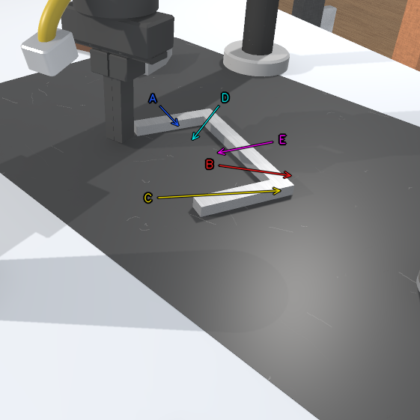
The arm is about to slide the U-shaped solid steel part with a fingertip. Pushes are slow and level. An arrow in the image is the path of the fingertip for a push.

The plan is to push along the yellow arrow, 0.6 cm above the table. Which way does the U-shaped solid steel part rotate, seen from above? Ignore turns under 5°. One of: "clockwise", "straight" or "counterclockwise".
counterclockwise
